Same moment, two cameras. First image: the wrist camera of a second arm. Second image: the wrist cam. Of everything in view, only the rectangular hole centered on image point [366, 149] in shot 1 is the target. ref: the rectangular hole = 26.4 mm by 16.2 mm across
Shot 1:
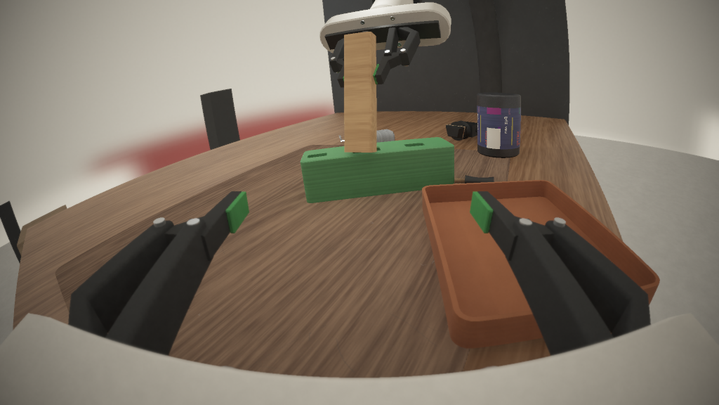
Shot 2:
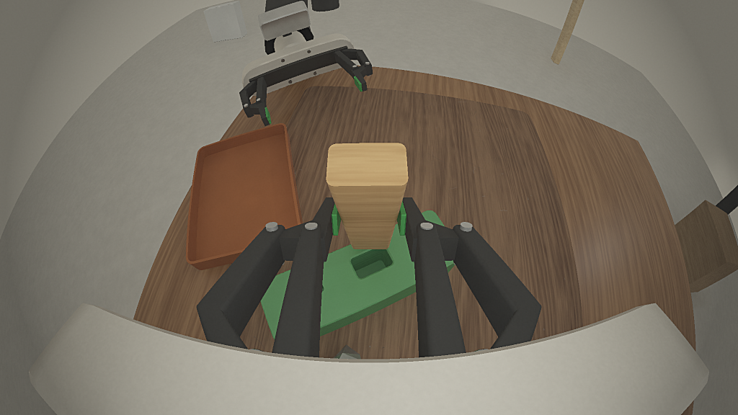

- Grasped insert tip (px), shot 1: (360, 151)
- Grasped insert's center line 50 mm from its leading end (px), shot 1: (360, 95)
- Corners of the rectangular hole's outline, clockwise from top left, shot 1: (351, 149), (379, 146), (381, 149), (352, 153)
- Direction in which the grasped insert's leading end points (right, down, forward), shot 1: [0.00, 0.98, 0.21]
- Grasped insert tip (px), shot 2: (370, 238)
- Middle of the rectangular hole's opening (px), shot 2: (371, 261)
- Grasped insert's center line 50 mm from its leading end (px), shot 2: (369, 216)
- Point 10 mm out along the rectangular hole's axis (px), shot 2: (371, 255)
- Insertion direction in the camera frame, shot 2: [0.00, 0.52, 0.85]
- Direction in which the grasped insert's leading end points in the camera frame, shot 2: [0.02, 0.34, 0.94]
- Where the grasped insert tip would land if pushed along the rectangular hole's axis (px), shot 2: (370, 239)
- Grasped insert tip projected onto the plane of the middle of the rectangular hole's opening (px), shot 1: (360, 154)
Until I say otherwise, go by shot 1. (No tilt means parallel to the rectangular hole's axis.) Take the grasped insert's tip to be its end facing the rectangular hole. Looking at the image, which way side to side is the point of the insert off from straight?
Left
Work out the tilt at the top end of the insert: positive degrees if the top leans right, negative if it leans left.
+5°
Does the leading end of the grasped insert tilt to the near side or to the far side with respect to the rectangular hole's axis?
Near side
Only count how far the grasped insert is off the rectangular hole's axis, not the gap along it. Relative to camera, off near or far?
Near
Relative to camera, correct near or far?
Far
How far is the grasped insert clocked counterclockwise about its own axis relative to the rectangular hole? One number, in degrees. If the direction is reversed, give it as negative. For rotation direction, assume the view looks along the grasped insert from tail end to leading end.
-26
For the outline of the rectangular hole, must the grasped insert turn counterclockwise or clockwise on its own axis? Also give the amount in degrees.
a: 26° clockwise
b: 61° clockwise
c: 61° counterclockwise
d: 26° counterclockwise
d
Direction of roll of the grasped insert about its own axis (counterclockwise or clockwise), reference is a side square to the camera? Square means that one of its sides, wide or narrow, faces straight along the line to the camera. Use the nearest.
Clockwise
